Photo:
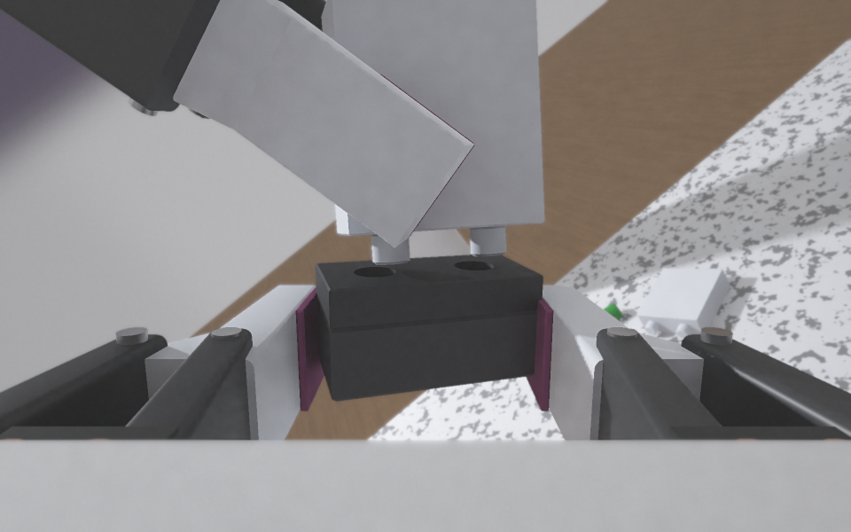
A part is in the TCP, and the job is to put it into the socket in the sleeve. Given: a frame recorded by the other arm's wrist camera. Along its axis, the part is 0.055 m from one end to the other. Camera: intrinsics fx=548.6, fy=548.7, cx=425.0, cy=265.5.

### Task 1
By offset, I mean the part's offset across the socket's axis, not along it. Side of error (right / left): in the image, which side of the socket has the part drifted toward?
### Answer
Right
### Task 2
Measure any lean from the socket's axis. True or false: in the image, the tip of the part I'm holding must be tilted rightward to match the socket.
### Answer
False
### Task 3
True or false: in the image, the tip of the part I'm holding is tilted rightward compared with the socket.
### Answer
True
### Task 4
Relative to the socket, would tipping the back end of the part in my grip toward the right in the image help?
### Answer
Yes
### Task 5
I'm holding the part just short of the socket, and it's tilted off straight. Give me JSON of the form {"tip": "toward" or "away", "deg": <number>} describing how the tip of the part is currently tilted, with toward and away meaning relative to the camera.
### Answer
{"tip": "toward", "deg": 8}
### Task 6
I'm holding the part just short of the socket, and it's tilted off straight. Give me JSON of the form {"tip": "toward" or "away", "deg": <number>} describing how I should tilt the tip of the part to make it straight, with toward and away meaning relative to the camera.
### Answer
{"tip": "away", "deg": 8}
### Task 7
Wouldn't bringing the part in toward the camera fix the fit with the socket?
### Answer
Yes
